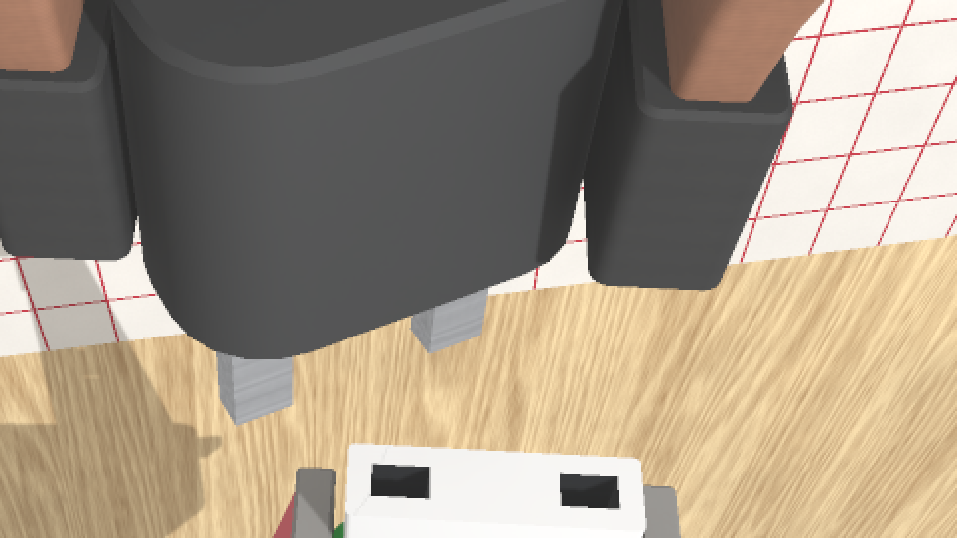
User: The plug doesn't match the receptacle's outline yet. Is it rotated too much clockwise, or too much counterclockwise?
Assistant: It's rotated too much counterclockwise.

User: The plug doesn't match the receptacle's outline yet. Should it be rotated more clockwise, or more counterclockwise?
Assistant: It should be rotated more clockwise.

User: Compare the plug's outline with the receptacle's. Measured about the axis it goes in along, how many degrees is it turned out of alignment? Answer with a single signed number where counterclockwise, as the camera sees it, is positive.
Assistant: +30 degrees

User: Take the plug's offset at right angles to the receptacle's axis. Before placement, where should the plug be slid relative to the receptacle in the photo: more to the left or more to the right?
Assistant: It should be slid more to the right.

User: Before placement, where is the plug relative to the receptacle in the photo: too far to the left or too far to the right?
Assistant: It's too far to the left.

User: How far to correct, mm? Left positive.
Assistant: -17.2 mm

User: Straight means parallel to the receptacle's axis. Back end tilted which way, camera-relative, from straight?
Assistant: Away from the camera.

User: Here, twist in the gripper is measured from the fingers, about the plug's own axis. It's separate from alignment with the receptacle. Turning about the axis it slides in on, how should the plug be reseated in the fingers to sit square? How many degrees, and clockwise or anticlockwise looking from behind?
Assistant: 30 degrees clockwise

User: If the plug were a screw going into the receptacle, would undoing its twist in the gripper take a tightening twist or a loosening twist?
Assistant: It would take a tightening twist of 30 degrees.
